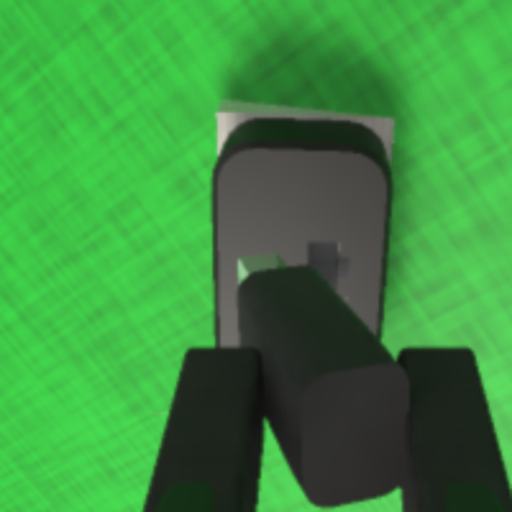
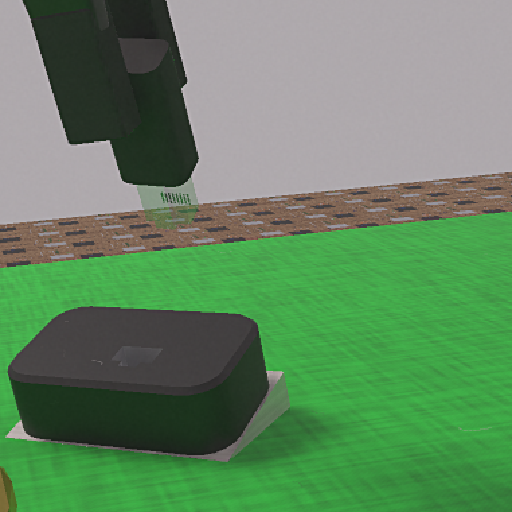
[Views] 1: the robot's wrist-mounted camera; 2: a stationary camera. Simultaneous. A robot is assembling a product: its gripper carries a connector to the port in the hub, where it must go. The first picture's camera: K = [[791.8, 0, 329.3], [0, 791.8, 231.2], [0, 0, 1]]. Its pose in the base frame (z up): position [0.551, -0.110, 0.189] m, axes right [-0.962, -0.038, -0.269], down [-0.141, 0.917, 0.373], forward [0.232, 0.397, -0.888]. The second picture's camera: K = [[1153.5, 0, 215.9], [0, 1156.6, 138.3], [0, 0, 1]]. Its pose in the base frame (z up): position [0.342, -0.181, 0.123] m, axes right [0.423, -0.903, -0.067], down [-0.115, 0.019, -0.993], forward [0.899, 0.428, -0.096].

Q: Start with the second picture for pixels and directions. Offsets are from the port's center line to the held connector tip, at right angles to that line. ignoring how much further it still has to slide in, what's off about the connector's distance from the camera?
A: it's too far
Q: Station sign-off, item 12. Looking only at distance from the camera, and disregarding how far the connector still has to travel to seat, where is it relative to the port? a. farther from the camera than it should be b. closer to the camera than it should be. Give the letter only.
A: a
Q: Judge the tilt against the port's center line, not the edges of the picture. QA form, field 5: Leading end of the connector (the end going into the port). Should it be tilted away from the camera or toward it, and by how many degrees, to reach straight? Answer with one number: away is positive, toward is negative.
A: -18°
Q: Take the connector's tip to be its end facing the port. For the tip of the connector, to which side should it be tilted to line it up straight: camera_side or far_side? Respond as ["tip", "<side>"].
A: ["tip", "camera_side"]
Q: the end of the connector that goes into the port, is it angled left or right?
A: right
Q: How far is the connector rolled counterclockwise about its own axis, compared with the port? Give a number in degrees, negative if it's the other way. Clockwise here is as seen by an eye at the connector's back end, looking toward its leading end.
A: +2
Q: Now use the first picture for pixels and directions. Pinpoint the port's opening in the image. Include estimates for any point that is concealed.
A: [323, 267]
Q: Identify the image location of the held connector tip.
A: [258, 287]
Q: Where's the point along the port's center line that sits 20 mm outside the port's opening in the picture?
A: [322, 313]
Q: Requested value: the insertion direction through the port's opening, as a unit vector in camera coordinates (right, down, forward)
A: [0.00, -0.40, 0.92]
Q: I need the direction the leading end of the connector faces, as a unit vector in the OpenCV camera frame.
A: [-0.31, -0.28, 0.91]
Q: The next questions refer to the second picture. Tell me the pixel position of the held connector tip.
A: [173, 214]
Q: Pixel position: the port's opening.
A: [136, 354]
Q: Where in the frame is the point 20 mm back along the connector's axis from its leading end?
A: [155, 152]
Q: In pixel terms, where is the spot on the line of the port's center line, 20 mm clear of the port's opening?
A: [120, 284]
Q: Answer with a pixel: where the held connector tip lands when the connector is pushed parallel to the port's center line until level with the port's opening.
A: [198, 334]
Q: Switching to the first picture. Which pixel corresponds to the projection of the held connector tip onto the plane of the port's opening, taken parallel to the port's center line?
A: [271, 210]
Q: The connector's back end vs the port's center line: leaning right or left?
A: right
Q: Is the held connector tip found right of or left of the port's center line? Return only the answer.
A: left
